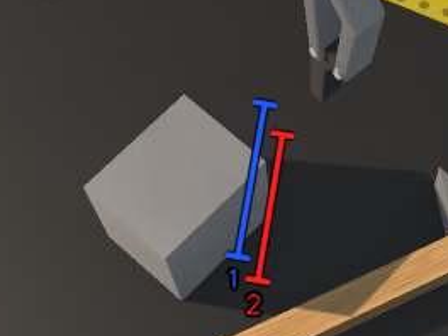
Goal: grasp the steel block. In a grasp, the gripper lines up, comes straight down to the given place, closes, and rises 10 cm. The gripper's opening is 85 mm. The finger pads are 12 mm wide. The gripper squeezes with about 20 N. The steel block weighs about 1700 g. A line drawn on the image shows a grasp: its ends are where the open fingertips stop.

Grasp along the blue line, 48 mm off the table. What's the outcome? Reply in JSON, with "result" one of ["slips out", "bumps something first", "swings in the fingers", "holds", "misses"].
{"result": "slips out"}
